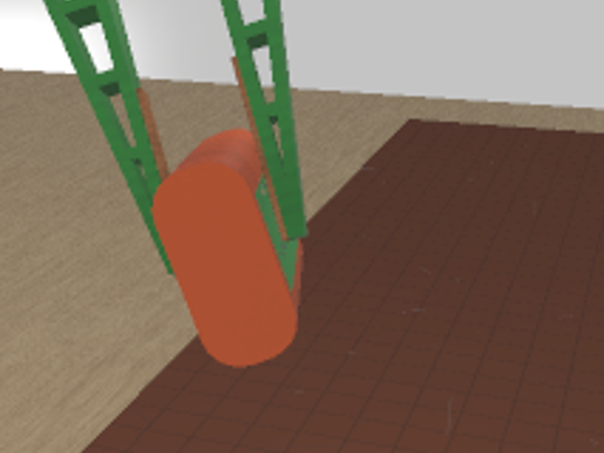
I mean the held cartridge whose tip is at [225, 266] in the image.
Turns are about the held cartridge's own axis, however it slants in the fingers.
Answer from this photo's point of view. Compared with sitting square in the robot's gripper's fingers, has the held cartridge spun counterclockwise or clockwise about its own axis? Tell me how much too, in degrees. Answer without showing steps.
3.4 deg counterclockwise

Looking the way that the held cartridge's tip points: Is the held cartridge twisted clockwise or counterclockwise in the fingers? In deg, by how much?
3.4 deg clockwise

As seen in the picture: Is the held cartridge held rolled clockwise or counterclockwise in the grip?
Counterclockwise

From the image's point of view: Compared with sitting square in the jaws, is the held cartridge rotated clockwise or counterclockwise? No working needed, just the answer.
Counterclockwise
